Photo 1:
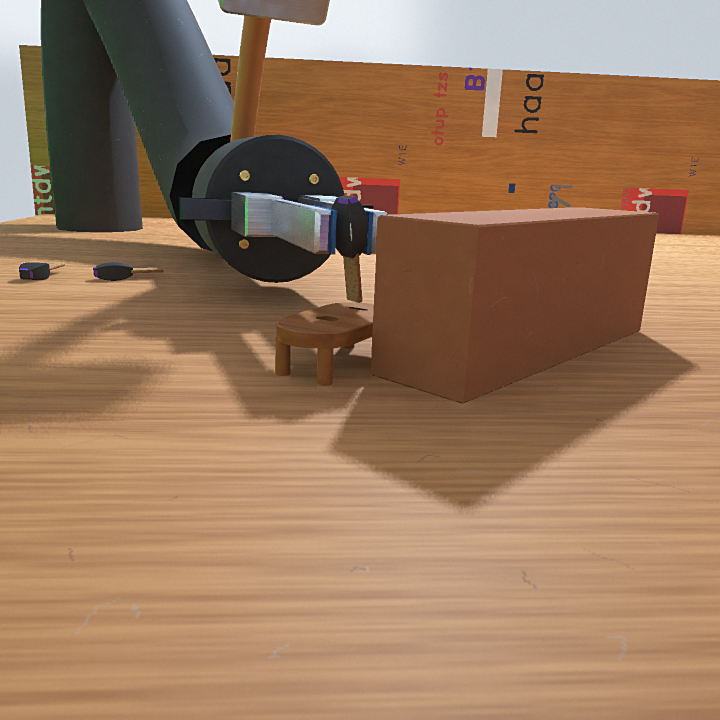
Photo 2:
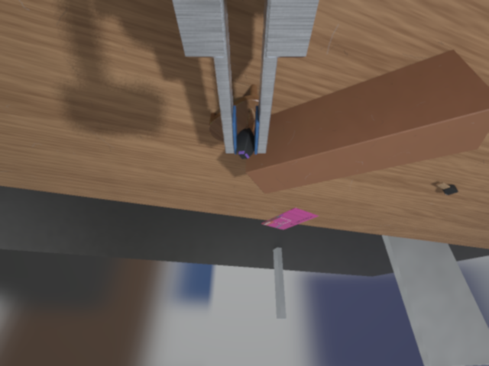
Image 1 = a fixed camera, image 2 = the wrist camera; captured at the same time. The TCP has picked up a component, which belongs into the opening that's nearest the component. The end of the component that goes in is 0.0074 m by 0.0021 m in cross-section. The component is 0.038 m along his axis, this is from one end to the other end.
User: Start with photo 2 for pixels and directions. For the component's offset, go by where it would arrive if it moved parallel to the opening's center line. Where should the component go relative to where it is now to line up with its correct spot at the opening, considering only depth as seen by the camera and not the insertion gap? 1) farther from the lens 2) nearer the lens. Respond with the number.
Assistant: 1

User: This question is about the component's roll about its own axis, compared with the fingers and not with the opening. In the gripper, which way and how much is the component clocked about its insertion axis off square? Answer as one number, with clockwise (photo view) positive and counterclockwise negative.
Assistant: -25°

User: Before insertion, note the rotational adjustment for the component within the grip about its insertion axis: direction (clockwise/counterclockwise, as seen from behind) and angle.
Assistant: Clockwise, 25°

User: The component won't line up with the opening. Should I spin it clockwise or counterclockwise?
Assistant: Spin it 15° counterclockwise.

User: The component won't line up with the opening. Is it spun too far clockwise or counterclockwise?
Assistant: It's spun 15° too far clockwise.

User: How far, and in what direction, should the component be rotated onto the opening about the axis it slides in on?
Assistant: 15 degrees counterclockwise

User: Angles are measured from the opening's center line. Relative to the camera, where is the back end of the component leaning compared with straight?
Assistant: Away from the camera

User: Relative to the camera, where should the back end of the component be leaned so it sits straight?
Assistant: Toward the camera

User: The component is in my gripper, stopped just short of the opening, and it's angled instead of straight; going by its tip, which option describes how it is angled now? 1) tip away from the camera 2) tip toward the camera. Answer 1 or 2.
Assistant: 2

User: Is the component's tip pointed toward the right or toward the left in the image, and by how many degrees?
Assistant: Toward the right, 10°

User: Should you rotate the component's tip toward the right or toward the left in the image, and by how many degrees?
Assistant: Toward the left, 10°
